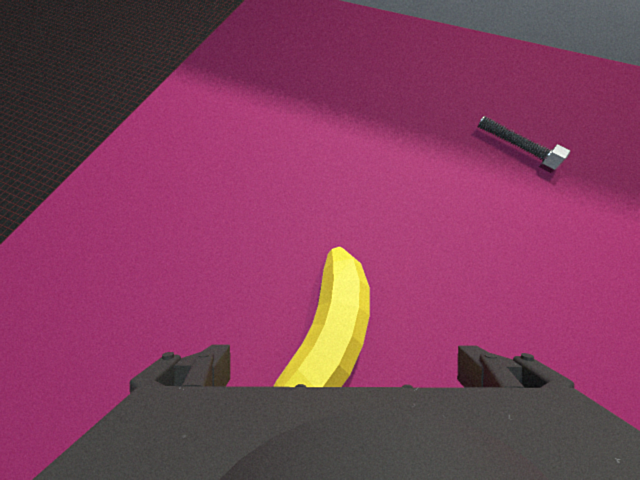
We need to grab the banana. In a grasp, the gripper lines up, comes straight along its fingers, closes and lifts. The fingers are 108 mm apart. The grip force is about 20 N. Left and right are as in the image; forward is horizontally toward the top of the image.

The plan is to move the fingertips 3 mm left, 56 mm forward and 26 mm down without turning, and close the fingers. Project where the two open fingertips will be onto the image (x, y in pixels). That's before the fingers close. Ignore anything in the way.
(248, 271) and (419, 271)

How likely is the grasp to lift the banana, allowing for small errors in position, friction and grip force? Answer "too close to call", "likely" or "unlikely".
too close to call

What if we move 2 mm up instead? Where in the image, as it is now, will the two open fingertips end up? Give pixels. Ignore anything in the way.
(229, 361) and (459, 362)

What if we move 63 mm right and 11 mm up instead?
(365, 359) and (610, 360)

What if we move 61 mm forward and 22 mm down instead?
(252, 262) and (424, 262)
